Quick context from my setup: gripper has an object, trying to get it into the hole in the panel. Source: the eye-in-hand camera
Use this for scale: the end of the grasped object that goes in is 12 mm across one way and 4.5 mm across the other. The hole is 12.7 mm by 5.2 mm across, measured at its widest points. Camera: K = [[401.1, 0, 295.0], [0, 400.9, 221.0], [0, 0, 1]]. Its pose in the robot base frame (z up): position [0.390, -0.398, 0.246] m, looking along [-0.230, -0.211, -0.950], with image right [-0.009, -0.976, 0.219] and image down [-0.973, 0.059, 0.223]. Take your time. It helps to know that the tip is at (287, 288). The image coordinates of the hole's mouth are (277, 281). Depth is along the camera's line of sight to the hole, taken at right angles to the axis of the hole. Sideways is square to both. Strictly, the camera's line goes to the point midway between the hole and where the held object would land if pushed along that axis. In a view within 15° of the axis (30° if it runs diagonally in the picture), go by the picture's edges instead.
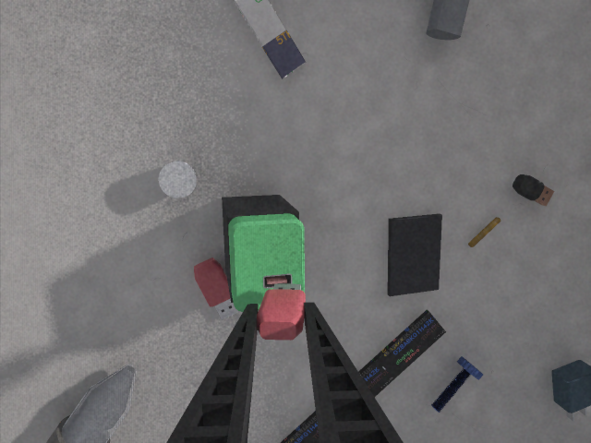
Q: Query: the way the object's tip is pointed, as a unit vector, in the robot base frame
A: [0.00, -0.29, -0.96]
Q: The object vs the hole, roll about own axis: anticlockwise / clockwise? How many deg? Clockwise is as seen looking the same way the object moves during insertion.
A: 0°
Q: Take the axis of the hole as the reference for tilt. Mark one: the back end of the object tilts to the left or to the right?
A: left
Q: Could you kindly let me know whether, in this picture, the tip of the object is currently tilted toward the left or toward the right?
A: The tip is tilted toward the right.
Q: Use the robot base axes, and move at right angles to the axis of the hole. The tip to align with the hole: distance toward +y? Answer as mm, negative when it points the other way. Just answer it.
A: 3.1
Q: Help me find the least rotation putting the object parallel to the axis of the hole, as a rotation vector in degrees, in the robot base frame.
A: [17, 0, 0]
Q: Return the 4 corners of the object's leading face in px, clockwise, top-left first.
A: (274, 283), (300, 283), (300, 293), (274, 292)
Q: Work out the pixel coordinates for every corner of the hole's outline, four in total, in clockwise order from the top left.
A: (264, 277), (290, 274), (290, 284), (264, 287)
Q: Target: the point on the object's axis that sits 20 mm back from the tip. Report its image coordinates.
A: (283, 307)
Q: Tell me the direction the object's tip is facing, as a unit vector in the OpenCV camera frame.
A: [0.07, -0.24, 0.97]
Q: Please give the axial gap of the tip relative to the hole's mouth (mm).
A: 8.7
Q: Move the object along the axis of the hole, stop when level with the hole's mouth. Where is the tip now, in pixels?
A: (284, 281)
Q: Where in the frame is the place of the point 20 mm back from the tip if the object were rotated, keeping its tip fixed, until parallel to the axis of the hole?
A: (297, 306)
